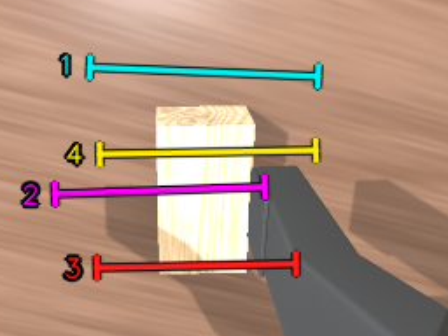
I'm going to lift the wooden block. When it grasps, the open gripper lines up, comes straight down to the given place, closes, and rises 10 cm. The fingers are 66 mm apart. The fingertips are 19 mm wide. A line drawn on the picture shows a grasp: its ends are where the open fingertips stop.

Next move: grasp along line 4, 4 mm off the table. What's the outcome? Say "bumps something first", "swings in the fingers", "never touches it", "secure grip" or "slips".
secure grip
